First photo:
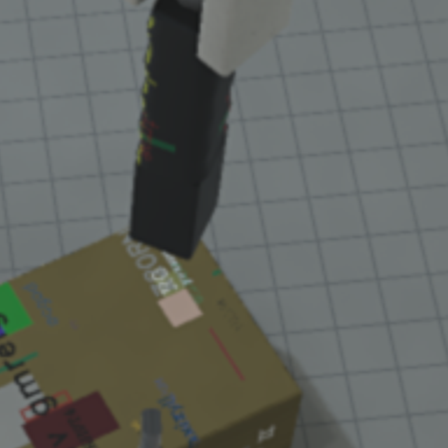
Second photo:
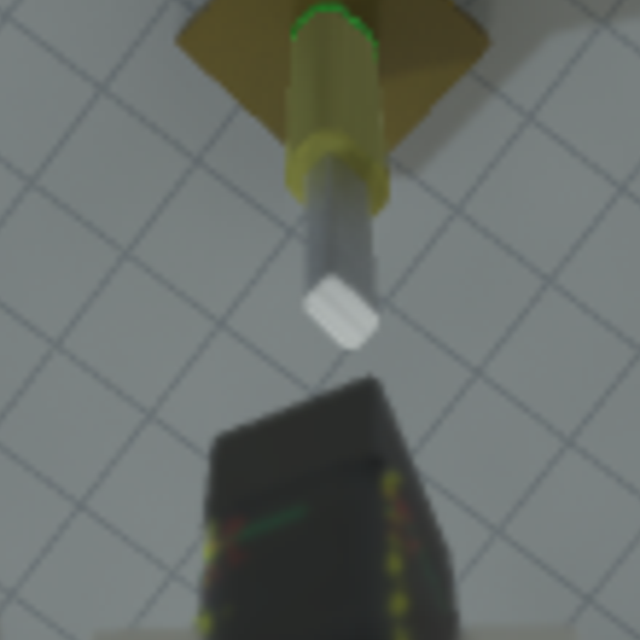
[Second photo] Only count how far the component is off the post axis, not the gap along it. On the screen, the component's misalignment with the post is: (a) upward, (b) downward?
(a) upward
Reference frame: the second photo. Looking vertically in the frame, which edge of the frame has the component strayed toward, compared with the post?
The top edge
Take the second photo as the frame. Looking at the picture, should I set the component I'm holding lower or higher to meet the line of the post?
lower
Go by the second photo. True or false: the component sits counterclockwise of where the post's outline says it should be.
False.
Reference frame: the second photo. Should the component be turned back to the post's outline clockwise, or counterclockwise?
counterclockwise
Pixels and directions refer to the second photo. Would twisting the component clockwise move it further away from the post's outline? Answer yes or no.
Yes
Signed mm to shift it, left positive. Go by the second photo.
-0.9 mm
